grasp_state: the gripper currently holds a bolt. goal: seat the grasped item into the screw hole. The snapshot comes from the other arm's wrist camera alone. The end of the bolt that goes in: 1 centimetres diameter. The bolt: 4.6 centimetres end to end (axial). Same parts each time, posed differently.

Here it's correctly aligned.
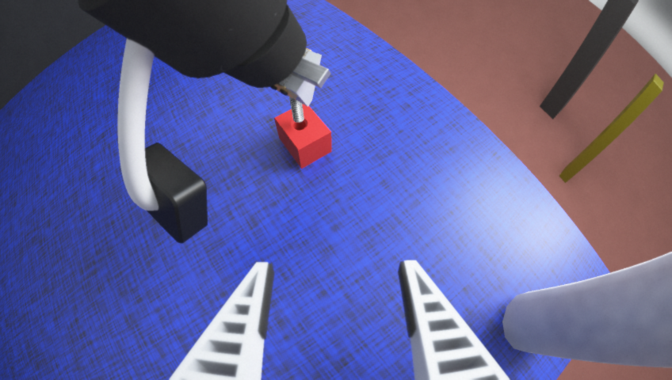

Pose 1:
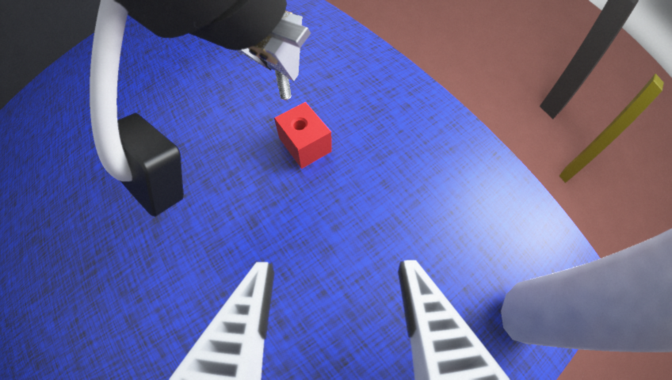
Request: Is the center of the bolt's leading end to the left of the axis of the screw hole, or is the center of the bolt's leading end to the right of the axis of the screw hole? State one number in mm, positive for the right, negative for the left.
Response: -7.6
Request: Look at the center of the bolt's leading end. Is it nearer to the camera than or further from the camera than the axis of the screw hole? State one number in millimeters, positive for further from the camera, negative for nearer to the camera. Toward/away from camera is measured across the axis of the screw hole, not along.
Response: 10.9
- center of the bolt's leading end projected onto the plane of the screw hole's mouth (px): (289, 116)

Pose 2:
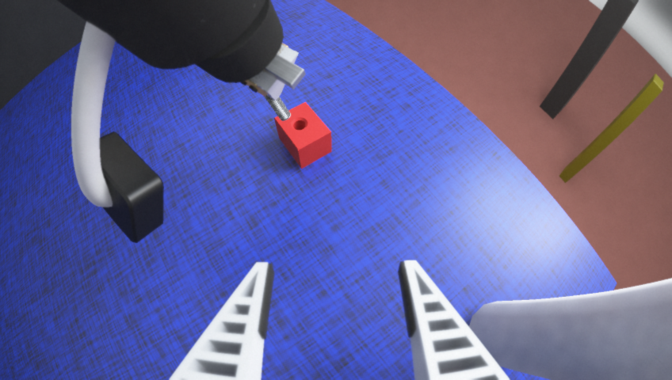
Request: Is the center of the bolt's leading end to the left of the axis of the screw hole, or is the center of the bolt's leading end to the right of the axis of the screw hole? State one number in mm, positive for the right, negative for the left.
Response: -10.4
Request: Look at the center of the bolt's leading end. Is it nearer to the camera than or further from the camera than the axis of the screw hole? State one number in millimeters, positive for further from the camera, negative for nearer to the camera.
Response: -10.7
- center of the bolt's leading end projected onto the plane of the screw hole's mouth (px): (289, 135)
